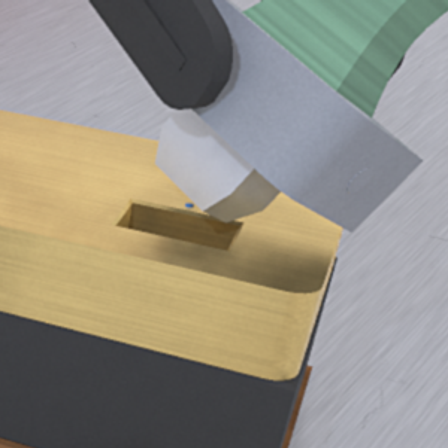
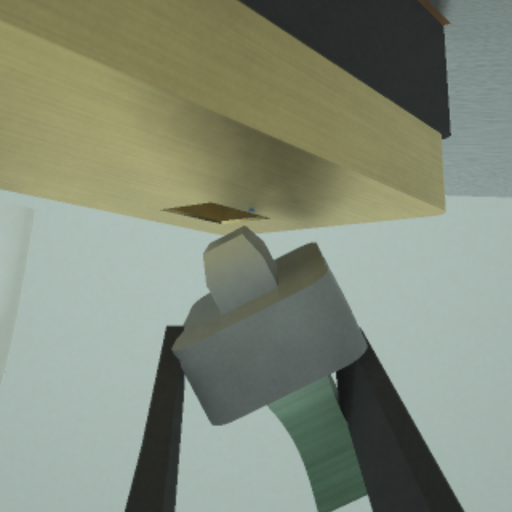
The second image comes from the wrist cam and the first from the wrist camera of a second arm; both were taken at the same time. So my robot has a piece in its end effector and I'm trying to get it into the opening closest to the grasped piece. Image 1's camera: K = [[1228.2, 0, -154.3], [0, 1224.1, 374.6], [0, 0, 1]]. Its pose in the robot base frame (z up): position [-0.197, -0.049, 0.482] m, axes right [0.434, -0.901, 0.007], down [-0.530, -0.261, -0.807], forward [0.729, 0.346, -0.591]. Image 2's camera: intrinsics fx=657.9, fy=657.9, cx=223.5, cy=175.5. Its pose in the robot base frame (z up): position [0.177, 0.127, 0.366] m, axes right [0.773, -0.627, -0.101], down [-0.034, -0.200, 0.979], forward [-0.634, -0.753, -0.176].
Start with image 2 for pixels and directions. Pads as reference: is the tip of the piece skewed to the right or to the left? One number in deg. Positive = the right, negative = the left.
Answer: -28
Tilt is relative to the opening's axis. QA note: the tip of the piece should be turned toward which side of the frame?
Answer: Right
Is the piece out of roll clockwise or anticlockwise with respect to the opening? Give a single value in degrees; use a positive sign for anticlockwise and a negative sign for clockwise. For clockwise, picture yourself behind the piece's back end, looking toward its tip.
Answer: -31
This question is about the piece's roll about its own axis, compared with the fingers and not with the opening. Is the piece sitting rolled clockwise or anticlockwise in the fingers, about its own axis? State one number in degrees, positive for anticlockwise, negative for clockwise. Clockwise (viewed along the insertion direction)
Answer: +6
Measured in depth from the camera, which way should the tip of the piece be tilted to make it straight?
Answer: Away from the camera
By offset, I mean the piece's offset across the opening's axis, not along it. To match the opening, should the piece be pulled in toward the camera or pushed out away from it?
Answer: Pushed out
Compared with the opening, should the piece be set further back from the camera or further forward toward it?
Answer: Further back
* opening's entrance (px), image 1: (178, 223)
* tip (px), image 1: (190, 192)
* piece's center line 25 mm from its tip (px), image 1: (269, 105)
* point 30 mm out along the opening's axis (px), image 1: (204, 96)
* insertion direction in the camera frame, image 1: [-0.05, 0.86, 0.51]
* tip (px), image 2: (224, 238)
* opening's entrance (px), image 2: (216, 214)
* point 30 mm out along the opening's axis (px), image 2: (214, 325)
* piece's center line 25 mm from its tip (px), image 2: (267, 319)
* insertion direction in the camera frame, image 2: [0.02, -0.97, 0.24]
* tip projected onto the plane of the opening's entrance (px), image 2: (225, 213)
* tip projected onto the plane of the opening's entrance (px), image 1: (184, 221)
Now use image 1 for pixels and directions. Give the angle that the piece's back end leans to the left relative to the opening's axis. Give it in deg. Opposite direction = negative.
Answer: -30
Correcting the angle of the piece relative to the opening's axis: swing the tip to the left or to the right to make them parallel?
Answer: right
